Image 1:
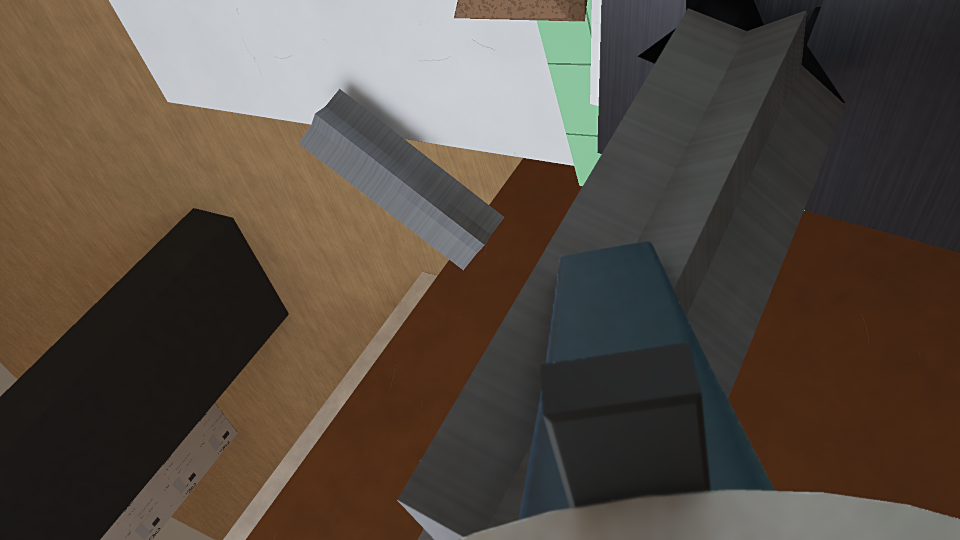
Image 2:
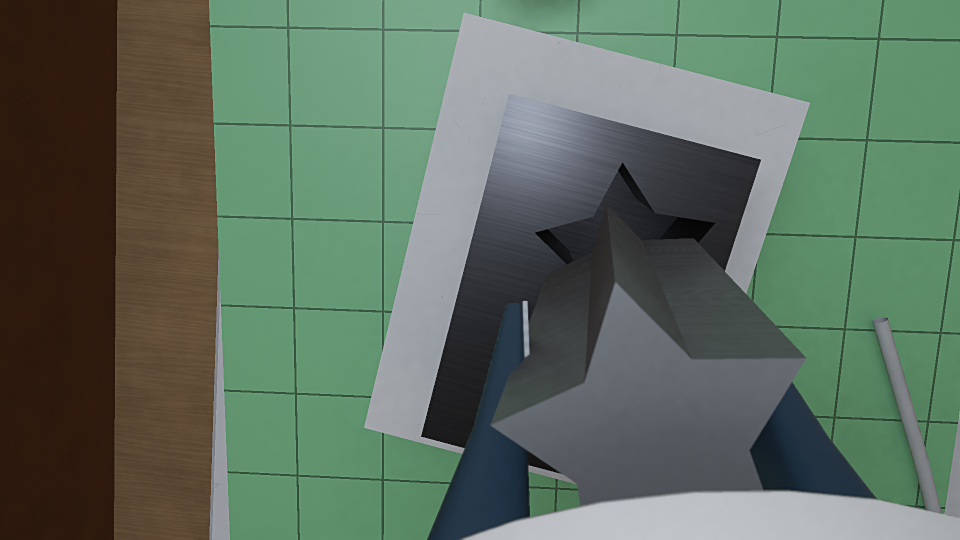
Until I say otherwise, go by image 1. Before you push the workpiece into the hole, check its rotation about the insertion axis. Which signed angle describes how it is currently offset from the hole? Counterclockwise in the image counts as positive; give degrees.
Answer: +12°
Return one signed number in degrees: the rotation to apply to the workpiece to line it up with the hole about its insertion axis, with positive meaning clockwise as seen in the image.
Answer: 12
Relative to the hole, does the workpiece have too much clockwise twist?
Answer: No.
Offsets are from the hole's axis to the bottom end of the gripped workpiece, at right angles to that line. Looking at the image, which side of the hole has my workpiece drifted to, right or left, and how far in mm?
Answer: Right, 4 mm
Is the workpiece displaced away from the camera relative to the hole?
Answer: No
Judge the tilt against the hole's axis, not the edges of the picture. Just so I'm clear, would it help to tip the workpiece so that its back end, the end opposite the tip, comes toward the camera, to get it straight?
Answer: Yes
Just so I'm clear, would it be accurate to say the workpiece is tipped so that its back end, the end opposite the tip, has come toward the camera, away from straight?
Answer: No
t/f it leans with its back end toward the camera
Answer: false
